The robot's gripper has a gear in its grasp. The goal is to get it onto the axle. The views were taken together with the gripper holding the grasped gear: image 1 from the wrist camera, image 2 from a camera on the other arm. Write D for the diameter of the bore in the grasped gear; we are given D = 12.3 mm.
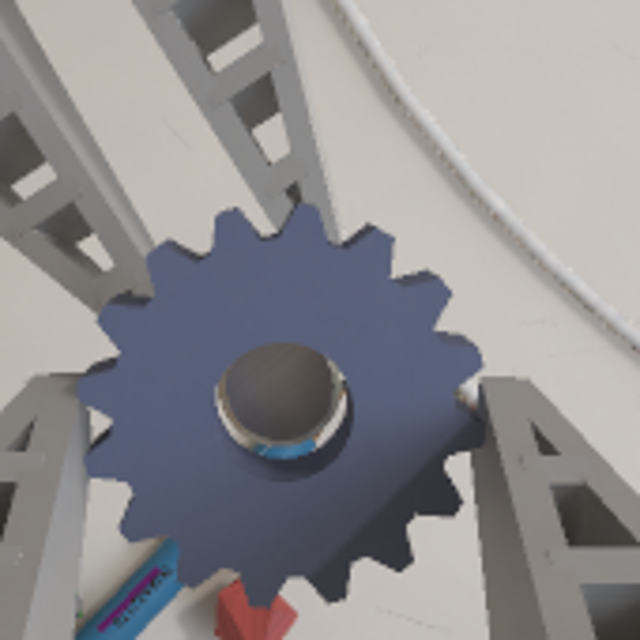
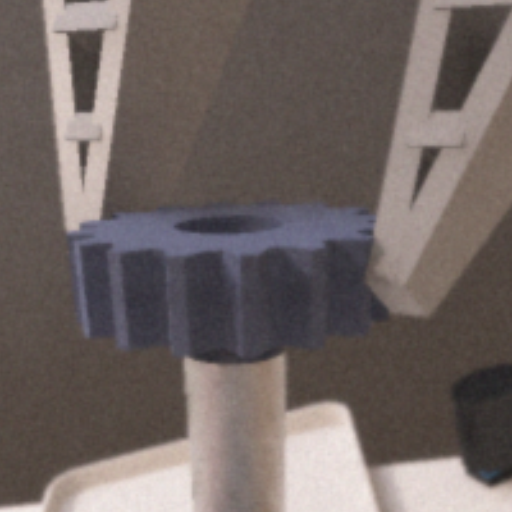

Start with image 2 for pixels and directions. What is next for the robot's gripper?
It's lined up and straight, so slide it straight on.
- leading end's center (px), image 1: (281, 394)
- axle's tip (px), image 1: (280, 387)
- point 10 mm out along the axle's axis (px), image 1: (281, 406)
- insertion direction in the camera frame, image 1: [-0.03, -0.19, 0.98]
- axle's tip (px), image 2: (234, 342)
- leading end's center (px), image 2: (233, 312)
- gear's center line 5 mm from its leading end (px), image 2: (231, 267)
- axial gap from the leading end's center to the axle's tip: 3 mm
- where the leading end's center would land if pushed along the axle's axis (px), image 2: (233, 342)
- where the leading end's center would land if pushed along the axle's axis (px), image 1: (281, 388)
